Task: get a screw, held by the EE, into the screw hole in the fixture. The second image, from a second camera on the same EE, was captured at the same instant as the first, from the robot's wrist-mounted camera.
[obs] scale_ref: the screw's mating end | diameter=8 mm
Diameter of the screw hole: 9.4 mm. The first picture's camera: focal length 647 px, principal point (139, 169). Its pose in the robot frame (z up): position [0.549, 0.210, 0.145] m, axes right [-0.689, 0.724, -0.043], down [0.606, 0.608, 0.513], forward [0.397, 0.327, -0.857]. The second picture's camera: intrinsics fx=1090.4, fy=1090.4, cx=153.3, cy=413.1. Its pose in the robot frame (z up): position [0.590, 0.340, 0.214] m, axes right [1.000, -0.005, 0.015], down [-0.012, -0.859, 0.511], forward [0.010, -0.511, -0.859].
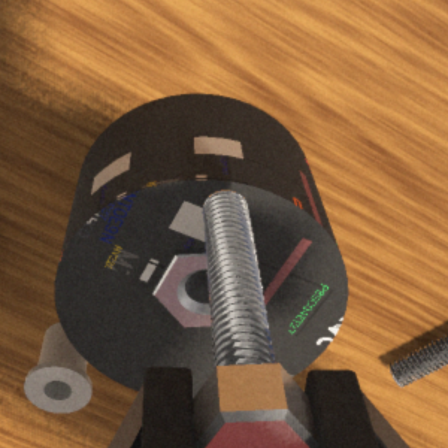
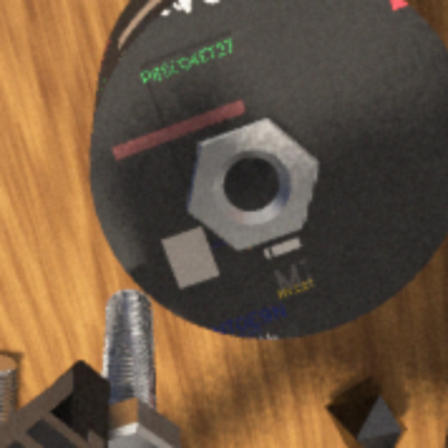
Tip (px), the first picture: (224, 207)
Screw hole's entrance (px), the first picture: (207, 292)
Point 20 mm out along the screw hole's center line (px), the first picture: (212, 366)
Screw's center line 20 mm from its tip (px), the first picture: (234, 283)
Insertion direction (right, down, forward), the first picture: [0.04, -0.51, 0.86]
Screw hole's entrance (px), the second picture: (252, 188)
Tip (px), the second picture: (129, 309)
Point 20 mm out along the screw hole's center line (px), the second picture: (265, 233)
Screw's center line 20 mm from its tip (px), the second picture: (129, 366)
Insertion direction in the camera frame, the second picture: [-0.01, -0.51, 0.86]
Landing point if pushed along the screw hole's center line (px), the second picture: (129, 288)
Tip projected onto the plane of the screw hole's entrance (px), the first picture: (221, 182)

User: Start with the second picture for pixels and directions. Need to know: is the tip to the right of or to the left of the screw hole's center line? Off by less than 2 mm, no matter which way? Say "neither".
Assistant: Left

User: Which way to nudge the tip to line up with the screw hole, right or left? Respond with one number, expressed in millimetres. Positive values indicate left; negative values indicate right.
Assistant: -22

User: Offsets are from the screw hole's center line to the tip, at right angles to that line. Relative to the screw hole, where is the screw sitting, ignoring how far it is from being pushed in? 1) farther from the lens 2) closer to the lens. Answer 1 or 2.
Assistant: 1

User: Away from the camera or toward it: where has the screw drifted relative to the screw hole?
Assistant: Away from it
